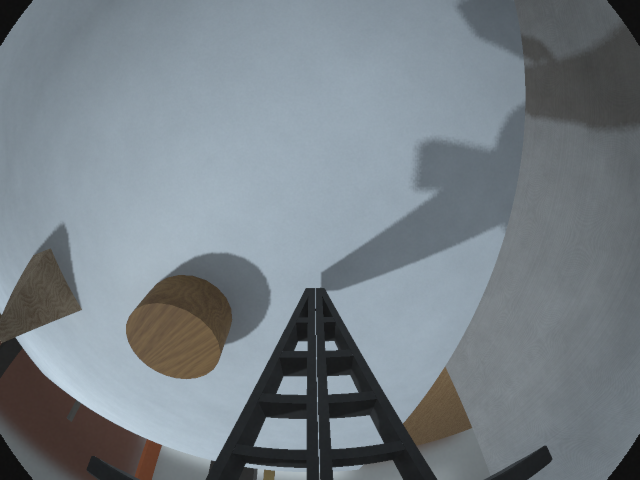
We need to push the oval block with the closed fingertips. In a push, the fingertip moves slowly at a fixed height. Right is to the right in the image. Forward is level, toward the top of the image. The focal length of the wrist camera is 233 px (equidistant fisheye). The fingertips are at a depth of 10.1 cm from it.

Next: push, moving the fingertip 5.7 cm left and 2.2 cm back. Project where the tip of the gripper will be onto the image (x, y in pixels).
(209, 326)

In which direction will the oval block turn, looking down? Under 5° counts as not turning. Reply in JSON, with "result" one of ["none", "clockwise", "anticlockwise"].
{"result": "none"}
